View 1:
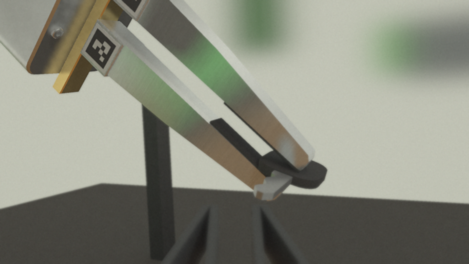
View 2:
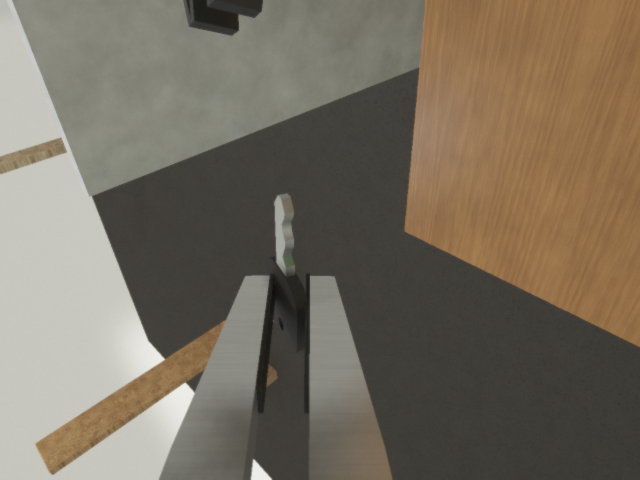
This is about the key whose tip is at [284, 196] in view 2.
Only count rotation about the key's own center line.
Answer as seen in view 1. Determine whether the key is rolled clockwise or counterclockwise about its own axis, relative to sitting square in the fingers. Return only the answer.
Counterclockwise
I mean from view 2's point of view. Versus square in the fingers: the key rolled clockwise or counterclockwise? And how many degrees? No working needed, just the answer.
Counterclockwise, 24°
